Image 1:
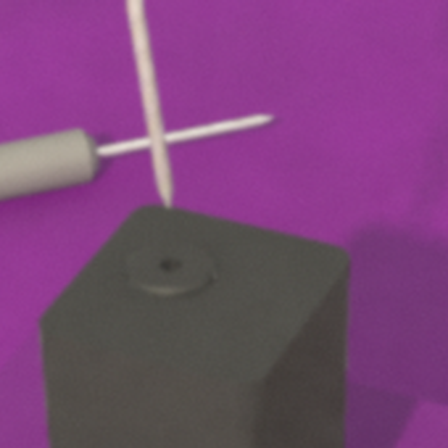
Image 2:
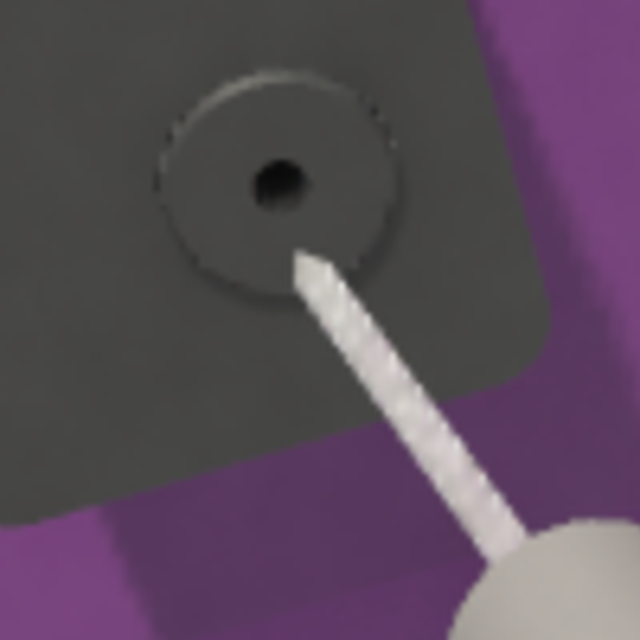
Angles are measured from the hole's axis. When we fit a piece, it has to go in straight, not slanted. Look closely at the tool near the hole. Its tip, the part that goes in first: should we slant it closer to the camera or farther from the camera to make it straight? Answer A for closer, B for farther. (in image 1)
B
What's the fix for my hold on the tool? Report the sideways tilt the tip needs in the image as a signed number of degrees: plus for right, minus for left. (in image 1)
-7°
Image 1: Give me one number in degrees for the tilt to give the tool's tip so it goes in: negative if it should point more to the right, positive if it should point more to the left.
+7°
